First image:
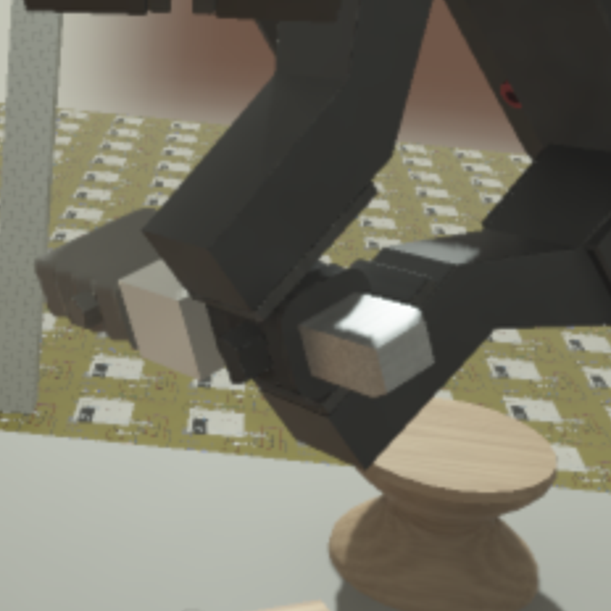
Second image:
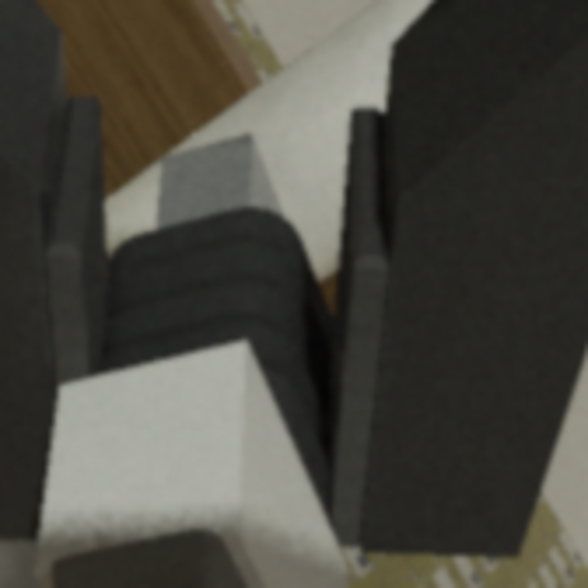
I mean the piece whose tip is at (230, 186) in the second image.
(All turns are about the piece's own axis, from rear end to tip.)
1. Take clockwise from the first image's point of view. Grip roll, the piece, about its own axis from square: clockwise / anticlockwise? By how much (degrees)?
20 deg clockwise
